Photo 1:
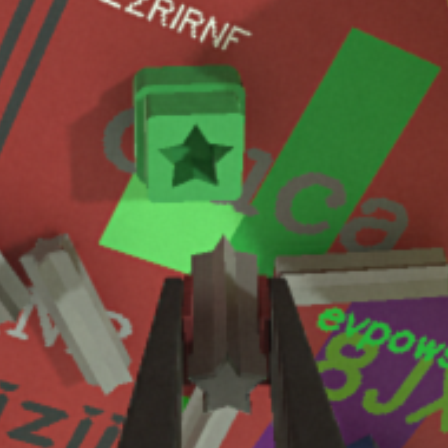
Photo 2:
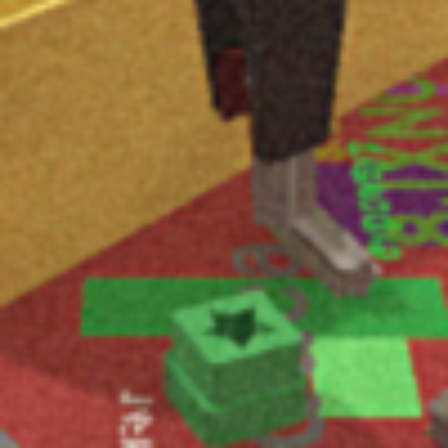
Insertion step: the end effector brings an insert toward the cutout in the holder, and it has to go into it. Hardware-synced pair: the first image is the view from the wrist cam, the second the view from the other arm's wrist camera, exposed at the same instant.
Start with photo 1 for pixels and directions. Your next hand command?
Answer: Swing the insert's rear end 5 deg right and 9 deg to the far side, pivoting on its tip. Move the insert 1 mm left and 13 mm to the near side. Then guide it straight in.
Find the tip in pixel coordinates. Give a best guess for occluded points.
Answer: x=223, y=262
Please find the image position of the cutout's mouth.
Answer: x=195, y=159
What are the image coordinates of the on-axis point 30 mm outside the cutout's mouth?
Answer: x=210, y=231
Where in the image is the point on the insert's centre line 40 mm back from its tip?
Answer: x=226, y=364
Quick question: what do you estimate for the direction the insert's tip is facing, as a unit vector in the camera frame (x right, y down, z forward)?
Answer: [-0.02, -0.38, 0.93]
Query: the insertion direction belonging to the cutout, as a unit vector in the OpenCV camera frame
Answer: [-0.13, -0.50, 0.86]
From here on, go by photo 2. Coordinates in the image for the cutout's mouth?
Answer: x=236, y=326
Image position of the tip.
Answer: x=282, y=214
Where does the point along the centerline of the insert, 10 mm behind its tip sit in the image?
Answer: x=282, y=178
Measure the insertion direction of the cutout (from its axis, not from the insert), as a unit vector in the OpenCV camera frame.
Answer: [0.00, 0.79, 0.62]
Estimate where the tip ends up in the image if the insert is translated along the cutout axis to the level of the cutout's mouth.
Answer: x=277, y=304
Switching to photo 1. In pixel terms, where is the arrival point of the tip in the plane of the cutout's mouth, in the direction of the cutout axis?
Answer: x=211, y=205
